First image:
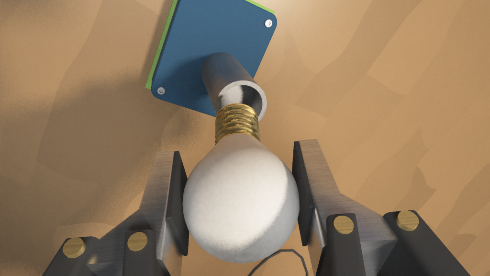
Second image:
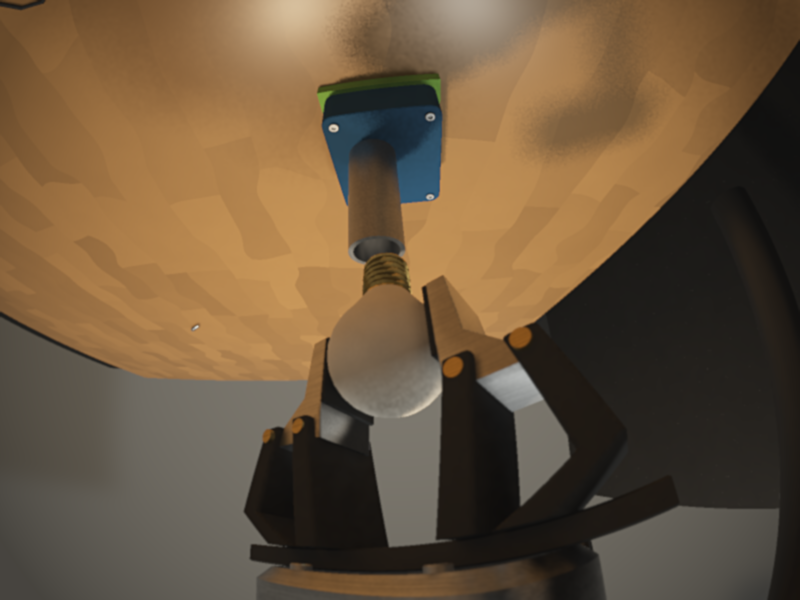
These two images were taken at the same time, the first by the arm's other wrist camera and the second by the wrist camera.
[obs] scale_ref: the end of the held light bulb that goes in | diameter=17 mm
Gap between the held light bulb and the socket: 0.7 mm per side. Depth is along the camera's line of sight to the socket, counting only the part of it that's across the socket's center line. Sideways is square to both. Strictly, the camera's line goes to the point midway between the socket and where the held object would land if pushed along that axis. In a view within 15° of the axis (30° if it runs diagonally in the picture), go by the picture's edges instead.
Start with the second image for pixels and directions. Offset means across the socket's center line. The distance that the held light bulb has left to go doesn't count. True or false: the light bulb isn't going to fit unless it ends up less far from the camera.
False
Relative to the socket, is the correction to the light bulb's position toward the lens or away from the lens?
Away from the lens
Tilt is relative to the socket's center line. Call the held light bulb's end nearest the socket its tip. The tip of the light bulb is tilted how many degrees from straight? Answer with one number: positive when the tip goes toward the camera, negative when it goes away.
-21.1°
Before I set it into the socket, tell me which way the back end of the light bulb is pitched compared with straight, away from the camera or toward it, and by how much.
Toward the camera by 21.1°
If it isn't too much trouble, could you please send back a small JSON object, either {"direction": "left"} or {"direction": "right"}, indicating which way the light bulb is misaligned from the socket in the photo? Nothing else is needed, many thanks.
{"direction": "right"}
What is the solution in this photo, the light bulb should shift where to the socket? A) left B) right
A
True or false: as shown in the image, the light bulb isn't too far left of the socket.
True
